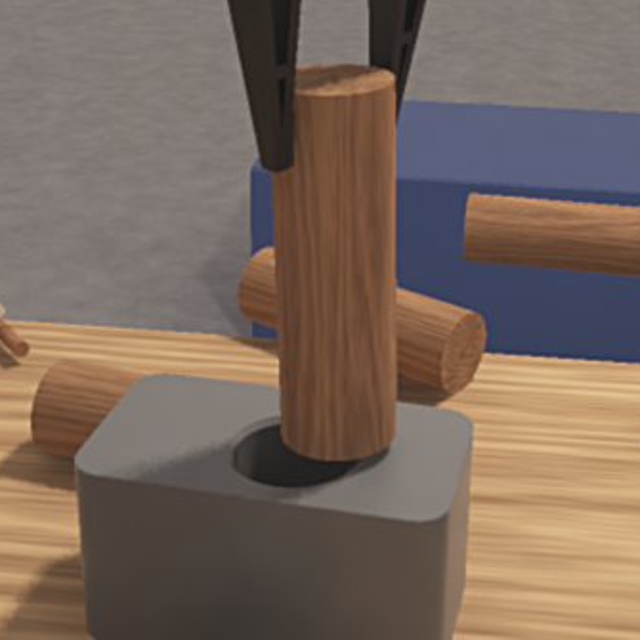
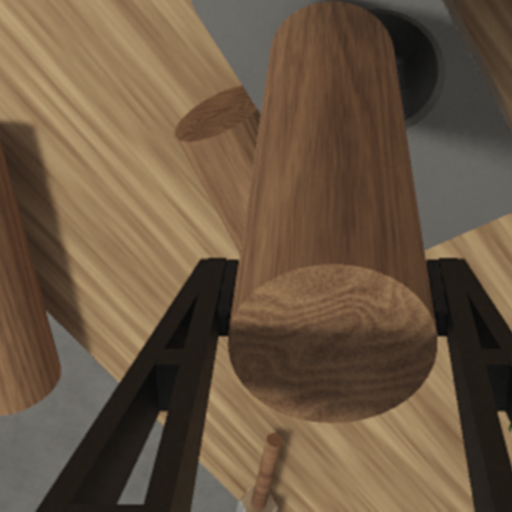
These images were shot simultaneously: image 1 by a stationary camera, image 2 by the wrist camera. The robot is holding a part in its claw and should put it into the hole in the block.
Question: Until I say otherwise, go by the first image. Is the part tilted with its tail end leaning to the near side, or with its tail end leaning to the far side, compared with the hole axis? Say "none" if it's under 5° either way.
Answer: none
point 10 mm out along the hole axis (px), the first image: (294, 417)
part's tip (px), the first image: (339, 430)
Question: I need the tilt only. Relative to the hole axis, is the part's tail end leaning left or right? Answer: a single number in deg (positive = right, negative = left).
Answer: -2
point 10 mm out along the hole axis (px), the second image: (376, 91)
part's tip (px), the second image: (332, 58)
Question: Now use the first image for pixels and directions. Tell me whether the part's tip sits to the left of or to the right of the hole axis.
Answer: right
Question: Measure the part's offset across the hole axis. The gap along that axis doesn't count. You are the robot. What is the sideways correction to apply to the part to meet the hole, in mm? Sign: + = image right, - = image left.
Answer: -12.1 mm
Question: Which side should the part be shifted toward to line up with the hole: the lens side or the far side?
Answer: the lens side
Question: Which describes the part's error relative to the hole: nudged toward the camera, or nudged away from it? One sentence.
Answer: It's nudged away from the camera.
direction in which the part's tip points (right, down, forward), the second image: [0.00, -0.43, 0.90]
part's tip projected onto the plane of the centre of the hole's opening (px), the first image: (338, 441)
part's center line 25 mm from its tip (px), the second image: (332, 106)
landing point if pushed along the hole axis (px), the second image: (332, 53)
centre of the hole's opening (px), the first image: (294, 449)
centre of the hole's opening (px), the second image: (374, 74)
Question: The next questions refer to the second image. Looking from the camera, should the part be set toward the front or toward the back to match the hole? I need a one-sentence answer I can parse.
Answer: It should be set toward the back.
